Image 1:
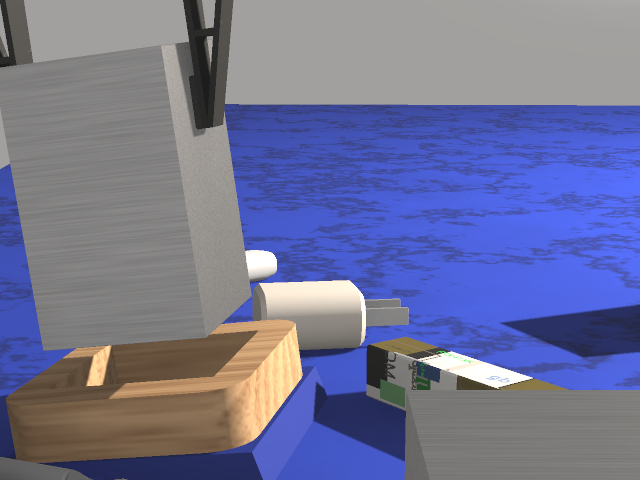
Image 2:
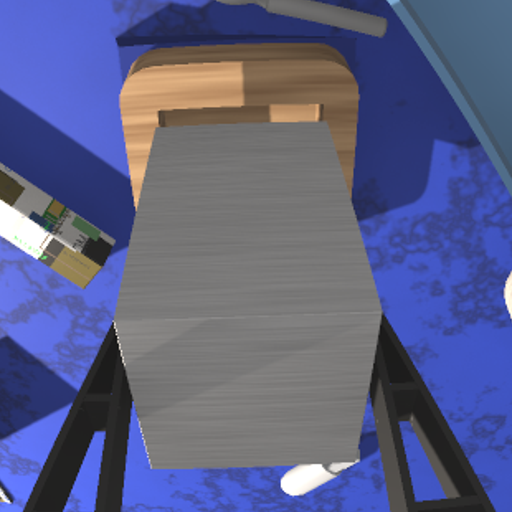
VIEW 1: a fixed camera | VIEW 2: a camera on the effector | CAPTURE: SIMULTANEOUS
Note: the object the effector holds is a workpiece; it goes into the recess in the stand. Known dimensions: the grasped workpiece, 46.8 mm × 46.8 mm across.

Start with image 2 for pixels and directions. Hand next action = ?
It's lined up and straight, so slide it straight in.
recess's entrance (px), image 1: (158, 358)
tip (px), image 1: (152, 322)
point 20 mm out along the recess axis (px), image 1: (147, 290)
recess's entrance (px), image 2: (242, 177)
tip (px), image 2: (243, 195)
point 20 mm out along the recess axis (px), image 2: (244, 212)
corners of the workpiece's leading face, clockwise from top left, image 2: (155, 127), (326, 121), (320, 256), (172, 261)
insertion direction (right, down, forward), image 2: [-0.02, -0.68, 0.73]
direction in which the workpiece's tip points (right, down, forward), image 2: [-0.02, -0.68, 0.73]
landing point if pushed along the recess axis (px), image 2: (243, 177)
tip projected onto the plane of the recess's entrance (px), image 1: (158, 358)
